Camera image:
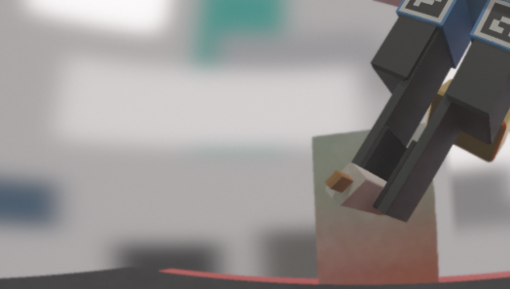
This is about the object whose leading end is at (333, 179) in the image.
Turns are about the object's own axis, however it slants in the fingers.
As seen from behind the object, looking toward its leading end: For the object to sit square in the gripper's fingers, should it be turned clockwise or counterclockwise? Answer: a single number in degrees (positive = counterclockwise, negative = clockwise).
-15
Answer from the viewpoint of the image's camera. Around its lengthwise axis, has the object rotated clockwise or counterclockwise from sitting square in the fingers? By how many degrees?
clockwise, 15 degrees
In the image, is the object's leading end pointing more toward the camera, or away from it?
toward
